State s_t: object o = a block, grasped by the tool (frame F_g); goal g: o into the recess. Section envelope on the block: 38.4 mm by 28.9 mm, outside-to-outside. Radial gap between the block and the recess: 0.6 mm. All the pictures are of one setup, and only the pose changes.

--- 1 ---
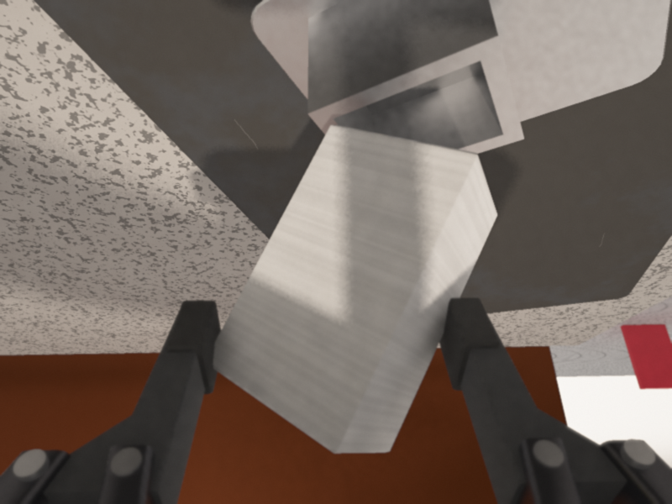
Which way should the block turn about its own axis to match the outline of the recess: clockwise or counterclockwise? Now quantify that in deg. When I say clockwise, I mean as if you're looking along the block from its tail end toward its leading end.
Counterclockwise, 3.0 degrees
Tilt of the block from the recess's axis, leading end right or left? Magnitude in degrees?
Right, 31.0 degrees
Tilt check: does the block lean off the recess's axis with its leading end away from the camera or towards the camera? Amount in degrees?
Towards, 9.3 degrees
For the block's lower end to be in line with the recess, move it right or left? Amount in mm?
Right, 2.5 mm
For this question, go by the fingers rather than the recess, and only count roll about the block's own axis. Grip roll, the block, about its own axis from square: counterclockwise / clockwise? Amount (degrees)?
Counterclockwise, 31.1 degrees
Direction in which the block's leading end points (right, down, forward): [0.45, -0.88, 0.15]

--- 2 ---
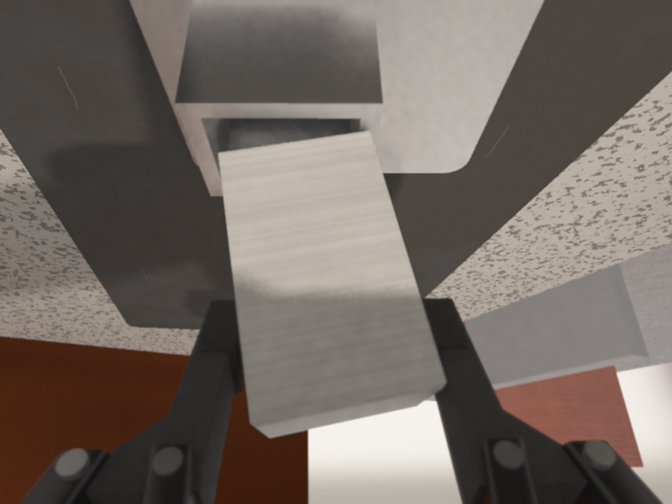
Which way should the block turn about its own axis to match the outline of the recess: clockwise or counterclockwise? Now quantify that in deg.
0.0 degrees
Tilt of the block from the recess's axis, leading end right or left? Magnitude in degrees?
Left, 10.5 degrees
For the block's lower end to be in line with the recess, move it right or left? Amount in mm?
Left, 3.5 mm
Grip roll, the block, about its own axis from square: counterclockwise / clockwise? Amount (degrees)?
0.0 degrees
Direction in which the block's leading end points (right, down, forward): [-0.20, -0.88, 0.43]

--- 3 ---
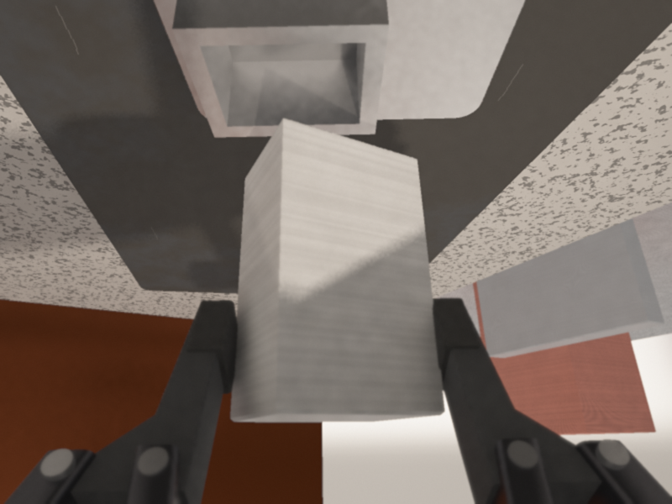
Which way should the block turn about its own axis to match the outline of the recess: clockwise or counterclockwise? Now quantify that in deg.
Counterclockwise, 27.8 degrees
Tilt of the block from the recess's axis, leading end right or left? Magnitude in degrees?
Left, 0.1 degrees
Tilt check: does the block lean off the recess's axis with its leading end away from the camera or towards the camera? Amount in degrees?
Away, 0.1 degrees
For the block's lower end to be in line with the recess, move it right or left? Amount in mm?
Left, 10.9 mm
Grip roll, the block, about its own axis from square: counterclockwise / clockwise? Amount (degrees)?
Clockwise, 26.0 degrees
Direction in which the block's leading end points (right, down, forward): [-0.02, -0.92, 0.39]

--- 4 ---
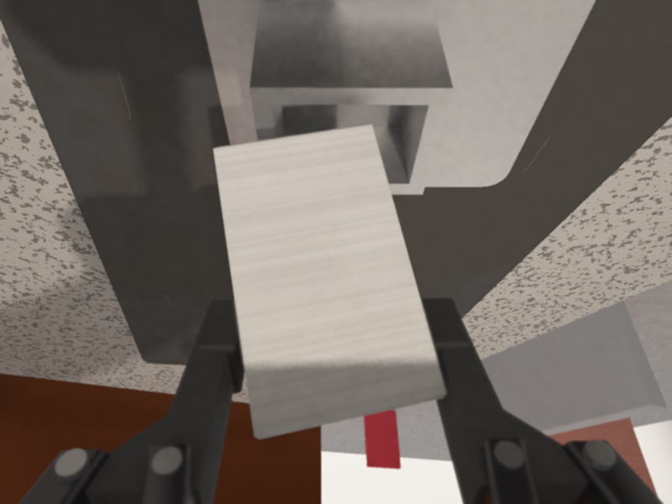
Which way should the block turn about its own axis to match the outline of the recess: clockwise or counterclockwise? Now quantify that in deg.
0.0 degrees
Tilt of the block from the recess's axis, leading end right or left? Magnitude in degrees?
Left, 10.7 degrees
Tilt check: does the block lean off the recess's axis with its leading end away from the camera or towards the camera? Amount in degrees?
Towards, 13.8 degrees
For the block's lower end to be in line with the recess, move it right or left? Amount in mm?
Right, 14.5 mm
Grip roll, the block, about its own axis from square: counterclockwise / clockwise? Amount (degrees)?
Clockwise, 1.3 degrees
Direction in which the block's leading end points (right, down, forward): [-0.20, -0.93, 0.32]

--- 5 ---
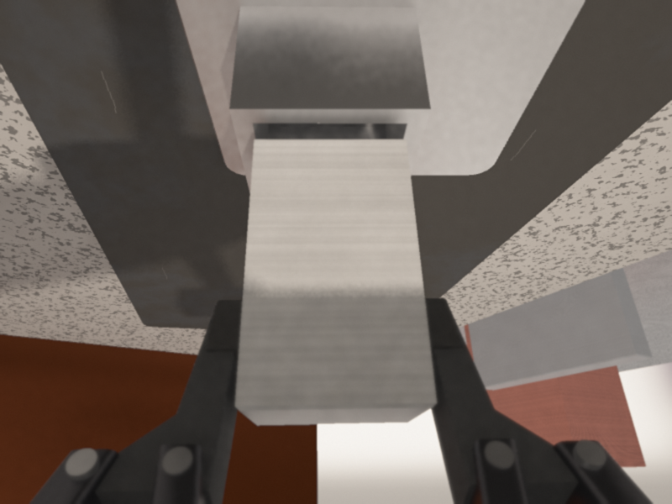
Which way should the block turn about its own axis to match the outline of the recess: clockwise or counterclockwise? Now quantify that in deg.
0.0 degrees
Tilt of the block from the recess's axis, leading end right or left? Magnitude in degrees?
0.0 degrees
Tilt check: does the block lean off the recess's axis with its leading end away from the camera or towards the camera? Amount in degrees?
0.0 degrees
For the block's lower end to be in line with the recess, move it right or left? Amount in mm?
0.0 mm
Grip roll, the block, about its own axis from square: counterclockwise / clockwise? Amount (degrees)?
0.0 degrees
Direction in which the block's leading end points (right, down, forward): [-0.02, -0.90, 0.44]

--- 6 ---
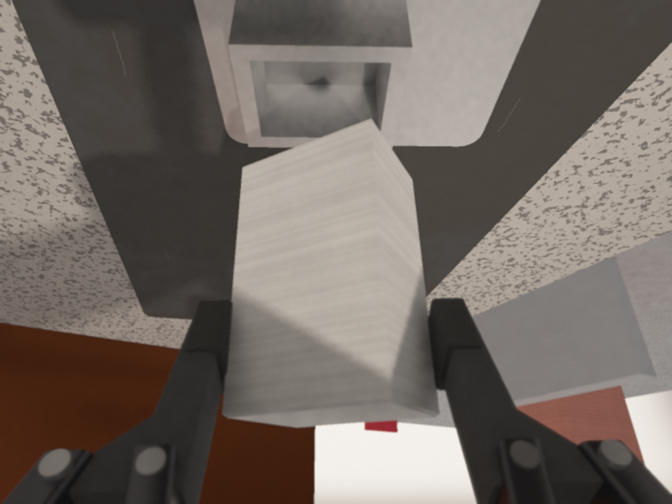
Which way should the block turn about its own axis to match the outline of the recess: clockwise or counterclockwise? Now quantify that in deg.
Clockwise, 29.8 degrees
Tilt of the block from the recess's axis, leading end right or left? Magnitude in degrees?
Left, 0.9 degrees
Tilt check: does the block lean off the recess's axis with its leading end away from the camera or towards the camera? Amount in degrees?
Towards, 2.8 degrees
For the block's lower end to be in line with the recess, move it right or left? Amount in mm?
Left, 2.8 mm
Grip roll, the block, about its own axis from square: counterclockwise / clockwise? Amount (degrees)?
Counterclockwise, 29.8 degrees
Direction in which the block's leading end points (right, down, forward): [-0.02, -0.90, 0.44]

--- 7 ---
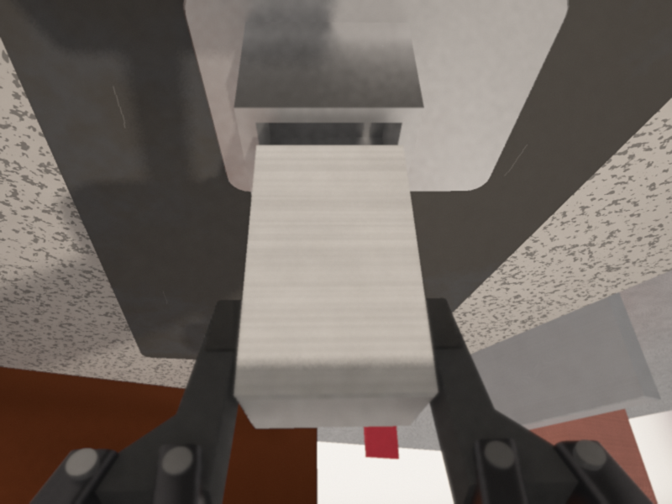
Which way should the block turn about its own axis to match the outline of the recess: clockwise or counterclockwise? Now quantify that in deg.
0.0 degrees
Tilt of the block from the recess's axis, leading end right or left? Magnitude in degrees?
0.0 degrees
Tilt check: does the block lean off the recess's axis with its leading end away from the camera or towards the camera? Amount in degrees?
Towards, 0.3 degrees
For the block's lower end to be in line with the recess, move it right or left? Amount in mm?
Left, 0.1 mm
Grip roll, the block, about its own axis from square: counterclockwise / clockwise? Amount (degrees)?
0.0 degrees
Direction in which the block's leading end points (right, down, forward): [-0.02, -0.85, 0.52]

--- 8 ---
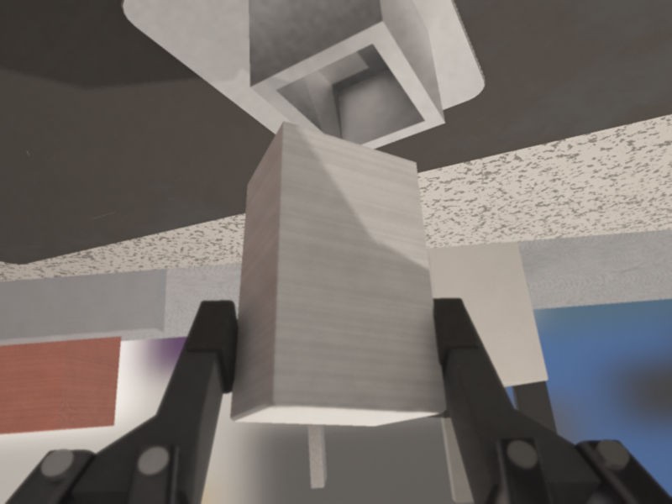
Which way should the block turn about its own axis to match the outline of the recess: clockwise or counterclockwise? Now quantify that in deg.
Clockwise, 33.3 degrees
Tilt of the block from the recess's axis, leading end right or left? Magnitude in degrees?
Right, 2.6 degrees
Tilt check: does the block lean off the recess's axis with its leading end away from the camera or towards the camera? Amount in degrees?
Away, 6.9 degrees
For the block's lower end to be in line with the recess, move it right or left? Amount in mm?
Right, 9.4 mm
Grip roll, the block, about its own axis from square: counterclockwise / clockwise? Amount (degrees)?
Clockwise, 24.9 degrees
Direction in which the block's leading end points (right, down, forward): [-0.02, -0.90, 0.44]
